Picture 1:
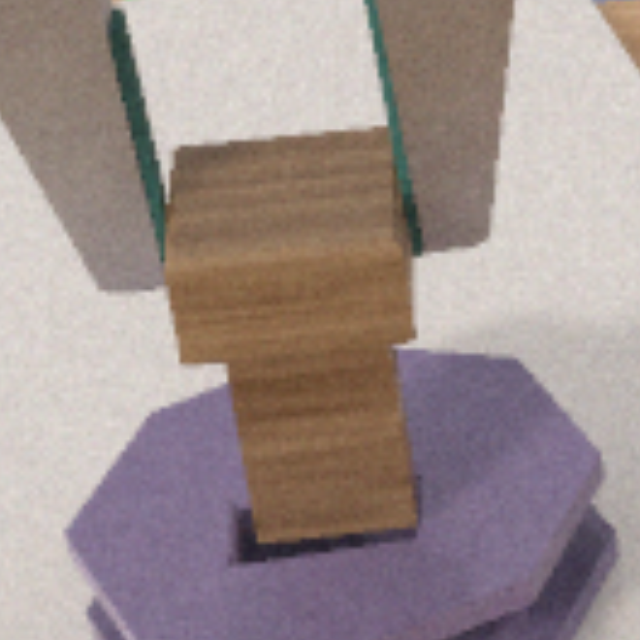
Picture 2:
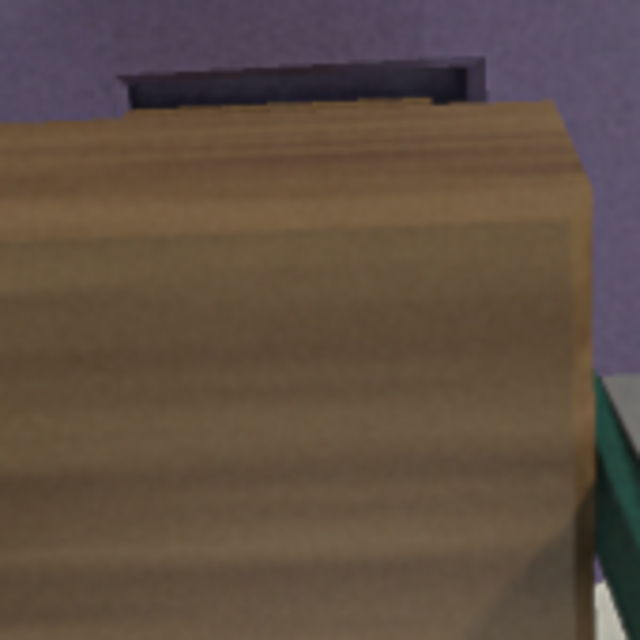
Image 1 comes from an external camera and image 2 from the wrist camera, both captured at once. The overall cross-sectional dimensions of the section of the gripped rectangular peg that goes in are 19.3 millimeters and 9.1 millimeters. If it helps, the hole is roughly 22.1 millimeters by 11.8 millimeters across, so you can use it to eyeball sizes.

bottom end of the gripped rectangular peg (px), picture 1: (338,513)
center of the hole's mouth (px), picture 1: (326,519)
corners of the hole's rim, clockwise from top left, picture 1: (237,504), (415,478), (416,534), (235,562)
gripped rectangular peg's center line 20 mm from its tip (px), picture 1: (316,381)
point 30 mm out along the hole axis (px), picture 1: (280,323)
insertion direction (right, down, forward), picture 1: [0.05, 0.82, 0.57]
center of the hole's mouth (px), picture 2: (304,166)
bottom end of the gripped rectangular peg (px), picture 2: (280,172)
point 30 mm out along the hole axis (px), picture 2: (334,339)
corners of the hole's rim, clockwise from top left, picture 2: (127,87), (473,68), (477,244), (138,262)
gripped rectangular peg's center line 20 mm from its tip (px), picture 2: (277,282)
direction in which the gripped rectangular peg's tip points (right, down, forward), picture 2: [0.02, -0.25, 0.97]
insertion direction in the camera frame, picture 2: [-0.02, -0.24, 0.97]
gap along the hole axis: 0.6 mm
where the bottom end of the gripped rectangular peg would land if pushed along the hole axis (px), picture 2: (280,169)
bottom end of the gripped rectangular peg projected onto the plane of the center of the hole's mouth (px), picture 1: (339,517)
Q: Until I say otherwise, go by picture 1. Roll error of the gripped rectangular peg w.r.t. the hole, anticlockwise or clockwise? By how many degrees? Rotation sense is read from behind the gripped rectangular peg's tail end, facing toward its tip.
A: 0°
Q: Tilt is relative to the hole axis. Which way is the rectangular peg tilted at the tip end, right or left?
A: Left
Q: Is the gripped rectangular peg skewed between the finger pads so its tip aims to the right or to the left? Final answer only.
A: left
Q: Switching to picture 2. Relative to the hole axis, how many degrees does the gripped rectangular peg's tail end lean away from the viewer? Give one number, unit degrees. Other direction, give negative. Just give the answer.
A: 0
